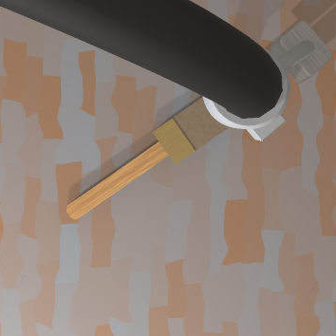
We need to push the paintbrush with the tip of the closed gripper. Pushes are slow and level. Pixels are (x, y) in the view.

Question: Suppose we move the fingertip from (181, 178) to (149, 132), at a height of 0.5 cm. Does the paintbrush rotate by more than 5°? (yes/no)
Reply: yes
